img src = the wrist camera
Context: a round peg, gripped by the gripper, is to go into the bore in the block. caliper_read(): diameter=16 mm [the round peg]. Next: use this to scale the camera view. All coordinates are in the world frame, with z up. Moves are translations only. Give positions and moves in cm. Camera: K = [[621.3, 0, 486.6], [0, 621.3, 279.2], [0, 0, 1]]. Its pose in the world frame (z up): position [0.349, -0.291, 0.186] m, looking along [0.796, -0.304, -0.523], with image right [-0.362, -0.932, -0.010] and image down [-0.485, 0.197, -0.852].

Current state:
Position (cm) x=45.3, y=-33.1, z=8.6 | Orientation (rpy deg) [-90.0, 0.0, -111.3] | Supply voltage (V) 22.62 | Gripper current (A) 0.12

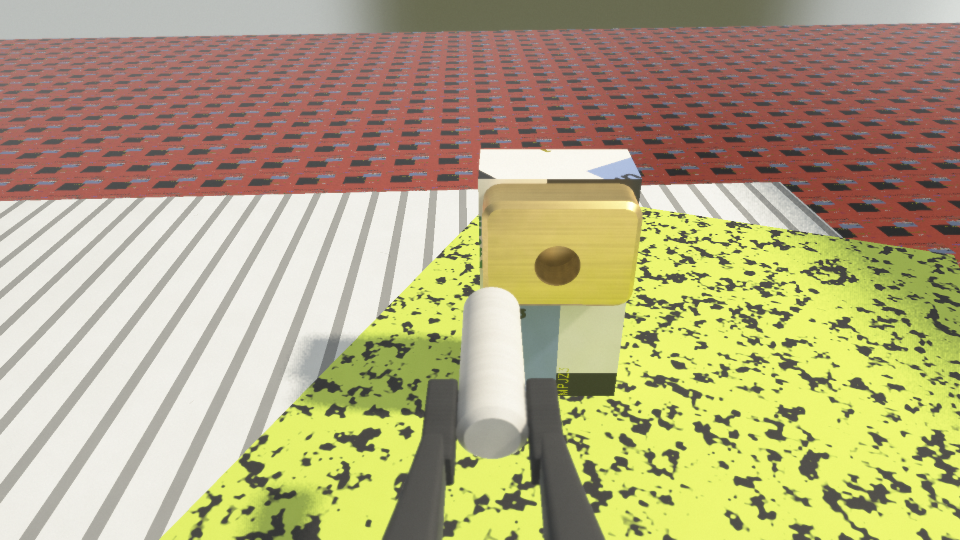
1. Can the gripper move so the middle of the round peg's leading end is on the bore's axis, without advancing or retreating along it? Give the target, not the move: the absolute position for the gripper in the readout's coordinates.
x=44.4, y=-35.2, z=7.5
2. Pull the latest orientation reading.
[-90.0, 0.0, -111.3]
